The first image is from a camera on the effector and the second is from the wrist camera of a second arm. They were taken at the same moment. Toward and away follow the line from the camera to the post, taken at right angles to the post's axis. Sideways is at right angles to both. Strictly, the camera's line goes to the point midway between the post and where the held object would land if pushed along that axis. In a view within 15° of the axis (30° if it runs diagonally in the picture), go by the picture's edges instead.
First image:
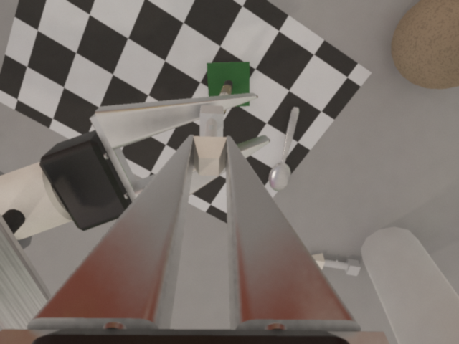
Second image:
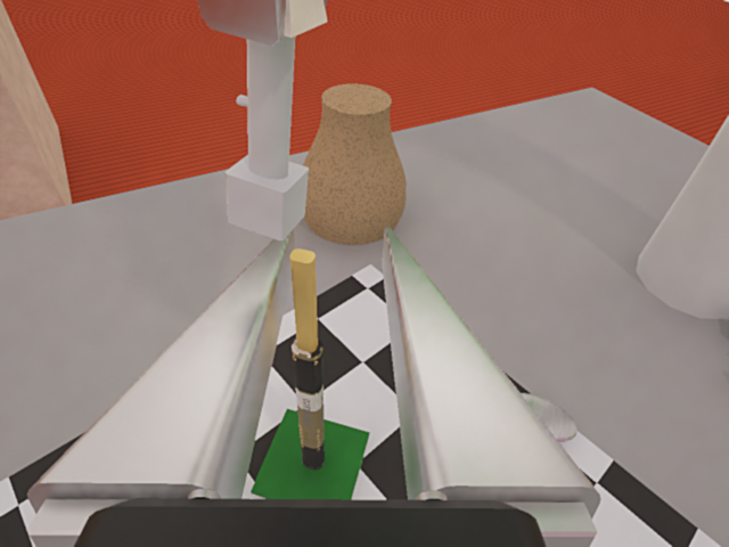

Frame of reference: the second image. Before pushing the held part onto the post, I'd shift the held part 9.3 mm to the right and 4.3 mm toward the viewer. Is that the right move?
Not yet. Swing the held part's rear end 6.2 degrees to the left and 2.7 degrees toward the viewer, pivoting on its leading end. Turn it 4.3 degrees anticlockwise, as seen from its rear end. Then make that move, and slide it straight on.
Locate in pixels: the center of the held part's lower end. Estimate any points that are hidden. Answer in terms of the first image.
(211, 117)
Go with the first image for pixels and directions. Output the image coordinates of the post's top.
(214, 126)
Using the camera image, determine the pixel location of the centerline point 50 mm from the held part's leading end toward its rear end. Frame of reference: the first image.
(210, 150)
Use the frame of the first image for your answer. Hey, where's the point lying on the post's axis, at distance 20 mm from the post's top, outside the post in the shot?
(211, 135)
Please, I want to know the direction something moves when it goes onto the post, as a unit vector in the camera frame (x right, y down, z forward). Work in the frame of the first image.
[0.07, -0.44, 0.90]
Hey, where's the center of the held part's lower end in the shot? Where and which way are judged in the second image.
(267, 218)
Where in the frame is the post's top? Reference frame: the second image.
(302, 255)
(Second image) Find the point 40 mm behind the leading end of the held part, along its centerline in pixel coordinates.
(270, 77)
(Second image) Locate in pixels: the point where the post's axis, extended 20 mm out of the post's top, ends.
(299, 202)
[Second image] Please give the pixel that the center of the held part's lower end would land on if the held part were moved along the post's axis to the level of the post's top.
(270, 248)
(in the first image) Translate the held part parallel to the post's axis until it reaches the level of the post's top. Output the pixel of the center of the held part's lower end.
(213, 112)
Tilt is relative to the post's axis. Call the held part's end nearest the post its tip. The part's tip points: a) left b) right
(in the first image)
a
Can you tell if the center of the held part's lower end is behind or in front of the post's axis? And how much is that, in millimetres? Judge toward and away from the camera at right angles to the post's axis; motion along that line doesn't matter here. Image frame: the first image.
in front, 9.5 mm
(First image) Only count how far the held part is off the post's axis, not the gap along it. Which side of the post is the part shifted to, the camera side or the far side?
The camera side, 9.5 mm.
